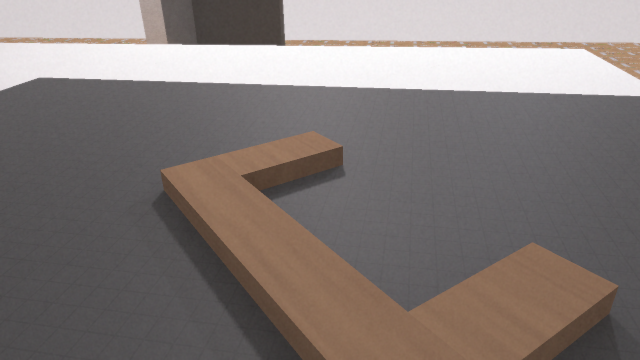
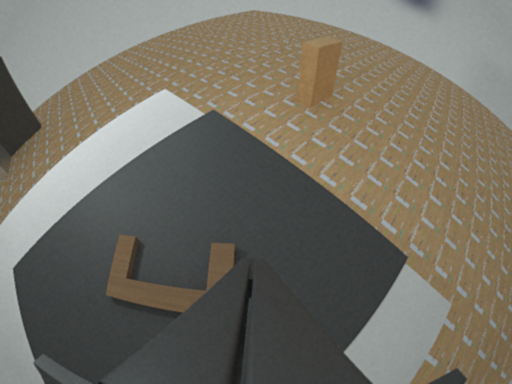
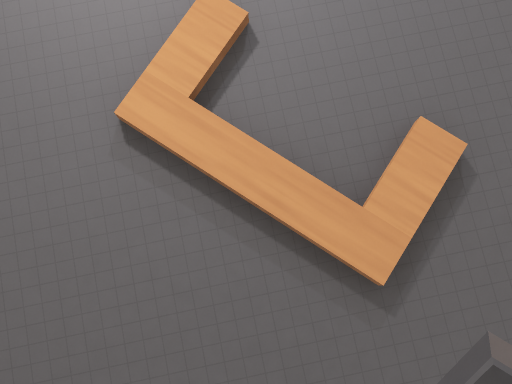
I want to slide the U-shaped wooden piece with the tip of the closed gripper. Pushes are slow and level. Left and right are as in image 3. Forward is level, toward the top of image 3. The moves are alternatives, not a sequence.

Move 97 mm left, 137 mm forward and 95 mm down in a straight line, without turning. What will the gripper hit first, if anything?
Nothing

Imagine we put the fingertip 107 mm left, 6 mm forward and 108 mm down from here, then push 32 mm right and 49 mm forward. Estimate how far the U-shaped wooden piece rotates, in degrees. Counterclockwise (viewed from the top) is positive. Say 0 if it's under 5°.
21

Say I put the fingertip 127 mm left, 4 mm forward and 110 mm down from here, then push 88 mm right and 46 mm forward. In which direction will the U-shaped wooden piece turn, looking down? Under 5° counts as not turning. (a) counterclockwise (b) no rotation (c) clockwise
a

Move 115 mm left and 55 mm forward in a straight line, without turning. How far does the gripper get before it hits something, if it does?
All the way

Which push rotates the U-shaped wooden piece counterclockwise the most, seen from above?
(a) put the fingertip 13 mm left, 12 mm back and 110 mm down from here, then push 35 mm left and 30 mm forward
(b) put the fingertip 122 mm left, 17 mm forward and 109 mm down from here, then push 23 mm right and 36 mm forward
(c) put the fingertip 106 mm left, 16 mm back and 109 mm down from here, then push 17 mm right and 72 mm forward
(c)

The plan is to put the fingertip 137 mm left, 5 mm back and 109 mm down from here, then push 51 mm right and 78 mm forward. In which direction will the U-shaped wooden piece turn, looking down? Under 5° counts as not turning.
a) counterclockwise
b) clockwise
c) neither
c

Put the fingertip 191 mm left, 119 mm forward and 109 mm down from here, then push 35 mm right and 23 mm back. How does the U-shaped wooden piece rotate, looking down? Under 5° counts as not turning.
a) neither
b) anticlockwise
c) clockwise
a

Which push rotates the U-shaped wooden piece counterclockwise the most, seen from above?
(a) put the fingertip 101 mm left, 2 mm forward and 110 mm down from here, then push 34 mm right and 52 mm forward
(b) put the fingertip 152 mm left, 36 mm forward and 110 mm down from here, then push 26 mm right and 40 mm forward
(a)
